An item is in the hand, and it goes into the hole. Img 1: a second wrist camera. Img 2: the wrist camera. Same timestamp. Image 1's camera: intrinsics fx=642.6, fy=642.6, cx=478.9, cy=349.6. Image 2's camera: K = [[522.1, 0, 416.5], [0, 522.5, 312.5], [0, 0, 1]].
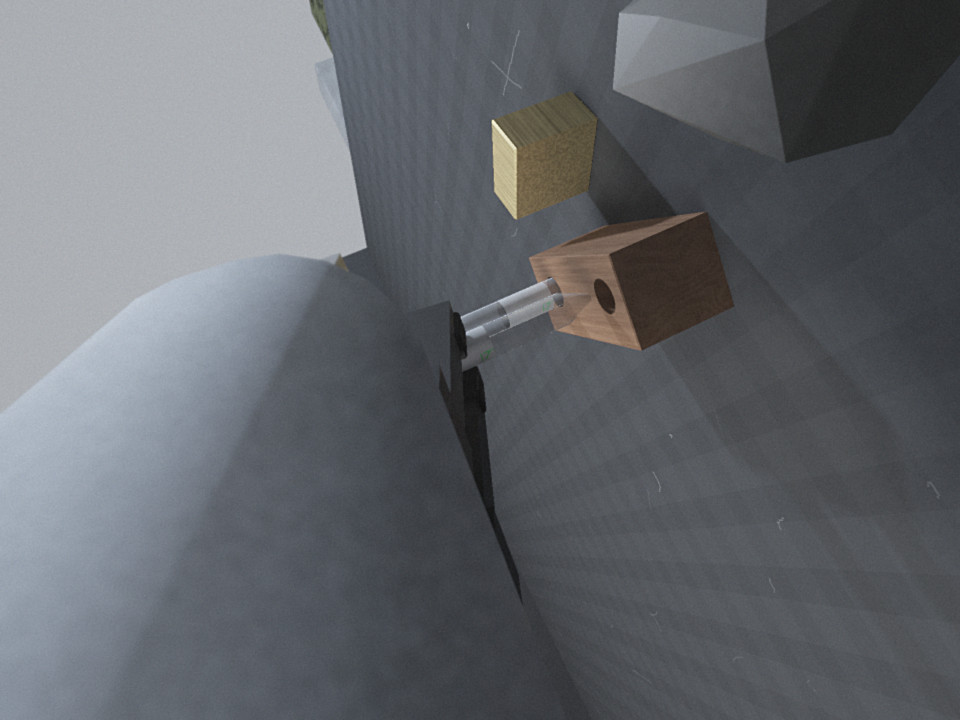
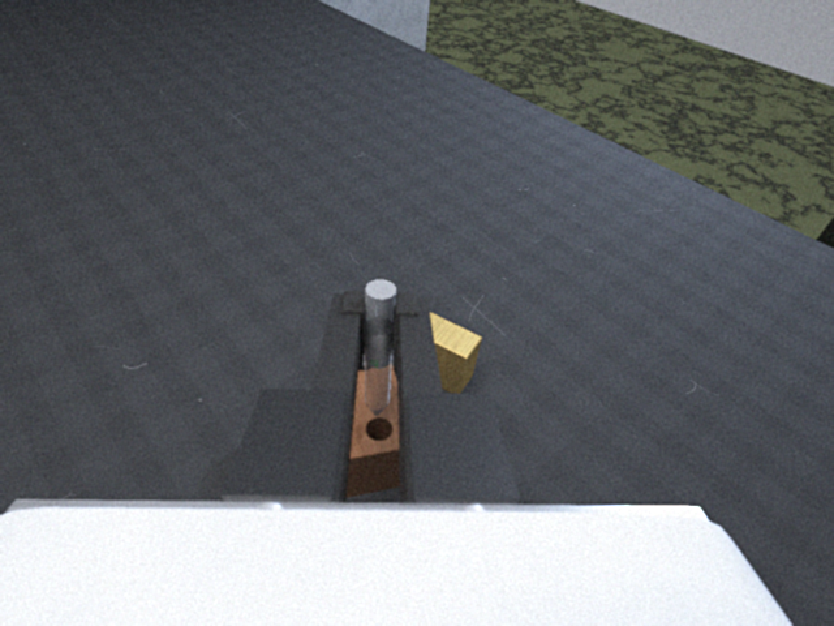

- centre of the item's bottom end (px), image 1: (589, 297)
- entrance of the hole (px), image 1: (604, 296)
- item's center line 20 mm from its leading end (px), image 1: (528, 323)
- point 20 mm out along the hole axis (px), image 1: (543, 324)
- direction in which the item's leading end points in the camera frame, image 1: [0.90, -0.40, 0.17]
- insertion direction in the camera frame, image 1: [0.89, -0.40, 0.21]
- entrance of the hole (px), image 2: (379, 429)
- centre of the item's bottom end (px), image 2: (376, 413)
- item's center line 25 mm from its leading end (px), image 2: (377, 373)
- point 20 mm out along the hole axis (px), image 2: (380, 399)
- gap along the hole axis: 1.7 mm
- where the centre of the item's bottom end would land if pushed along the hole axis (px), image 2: (376, 415)
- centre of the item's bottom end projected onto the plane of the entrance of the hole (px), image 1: (594, 295)
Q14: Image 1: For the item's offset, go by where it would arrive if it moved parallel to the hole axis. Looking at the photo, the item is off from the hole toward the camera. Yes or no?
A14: No
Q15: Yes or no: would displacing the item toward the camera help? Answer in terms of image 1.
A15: Yes
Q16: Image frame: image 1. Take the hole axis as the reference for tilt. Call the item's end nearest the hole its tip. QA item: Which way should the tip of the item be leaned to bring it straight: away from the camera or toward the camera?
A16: The tip should be leaned 2° away from the camera.
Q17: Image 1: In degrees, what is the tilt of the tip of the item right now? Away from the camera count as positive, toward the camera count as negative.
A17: -2°
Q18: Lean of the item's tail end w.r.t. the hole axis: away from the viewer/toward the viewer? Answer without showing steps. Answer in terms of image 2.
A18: away
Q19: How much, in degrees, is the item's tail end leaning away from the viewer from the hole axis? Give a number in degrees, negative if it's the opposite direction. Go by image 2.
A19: 2
